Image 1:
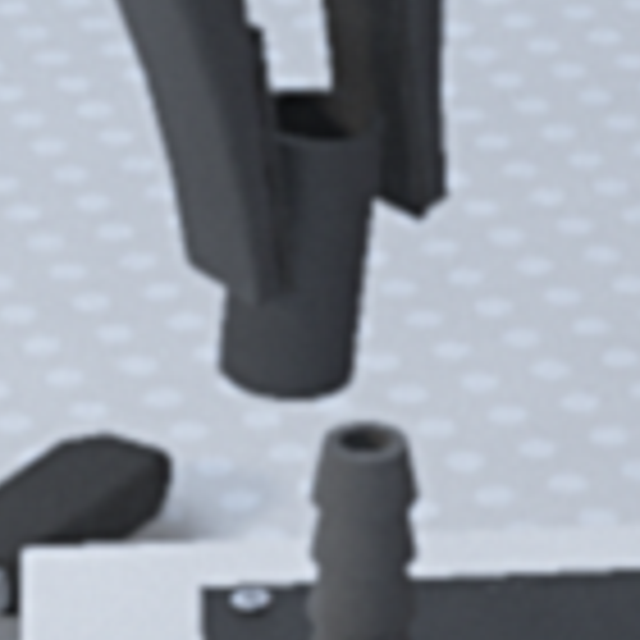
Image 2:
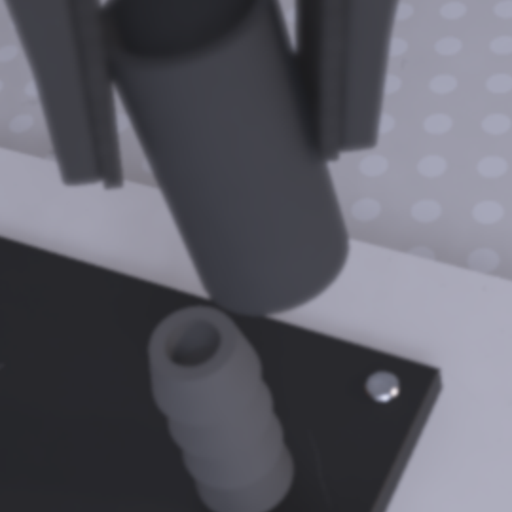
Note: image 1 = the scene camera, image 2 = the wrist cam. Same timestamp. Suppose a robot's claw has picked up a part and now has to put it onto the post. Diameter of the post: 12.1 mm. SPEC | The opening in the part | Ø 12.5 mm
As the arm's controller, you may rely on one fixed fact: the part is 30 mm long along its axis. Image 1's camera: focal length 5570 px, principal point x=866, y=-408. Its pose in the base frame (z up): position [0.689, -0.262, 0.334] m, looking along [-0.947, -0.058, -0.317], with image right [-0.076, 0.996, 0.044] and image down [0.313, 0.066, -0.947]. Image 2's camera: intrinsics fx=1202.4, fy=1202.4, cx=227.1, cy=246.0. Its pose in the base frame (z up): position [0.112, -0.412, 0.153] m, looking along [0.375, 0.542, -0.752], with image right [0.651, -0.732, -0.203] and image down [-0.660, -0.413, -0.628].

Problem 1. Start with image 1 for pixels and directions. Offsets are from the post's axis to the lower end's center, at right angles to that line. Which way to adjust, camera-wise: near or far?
Far.
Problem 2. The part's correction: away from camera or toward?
Away from the camera.
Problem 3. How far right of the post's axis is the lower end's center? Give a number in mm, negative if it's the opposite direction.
-9
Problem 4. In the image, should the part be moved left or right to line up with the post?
Right
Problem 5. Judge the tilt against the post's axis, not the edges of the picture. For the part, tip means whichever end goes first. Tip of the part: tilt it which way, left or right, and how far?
5° to the right
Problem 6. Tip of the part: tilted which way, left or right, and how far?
5° to the left
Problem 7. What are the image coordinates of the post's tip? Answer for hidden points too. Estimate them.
x=365, y=440
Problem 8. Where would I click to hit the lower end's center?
x=285, y=370
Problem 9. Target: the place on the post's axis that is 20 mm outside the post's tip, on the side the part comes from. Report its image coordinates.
x=368, y=272
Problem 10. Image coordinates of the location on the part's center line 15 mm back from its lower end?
x=299, y=244
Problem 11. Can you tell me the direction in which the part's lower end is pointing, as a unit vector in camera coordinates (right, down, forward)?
[-0.14, 0.94, 0.32]
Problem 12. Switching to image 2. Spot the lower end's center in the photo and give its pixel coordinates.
x=274, y=257
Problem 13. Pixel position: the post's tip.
x=192, y=343
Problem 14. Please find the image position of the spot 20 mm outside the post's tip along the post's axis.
x=143, y=219
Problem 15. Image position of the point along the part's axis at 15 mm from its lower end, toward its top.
x=232, y=144
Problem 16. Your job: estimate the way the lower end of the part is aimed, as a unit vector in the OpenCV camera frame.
[0.27, 0.66, 0.70]
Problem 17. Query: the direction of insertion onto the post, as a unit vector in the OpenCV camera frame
[0.20, 0.63, 0.75]
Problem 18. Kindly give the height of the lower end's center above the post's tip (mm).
11 mm
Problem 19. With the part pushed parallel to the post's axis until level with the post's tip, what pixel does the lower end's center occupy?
x=293, y=326
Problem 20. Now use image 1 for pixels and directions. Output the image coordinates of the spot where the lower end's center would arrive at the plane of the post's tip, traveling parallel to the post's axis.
x=284, y=467
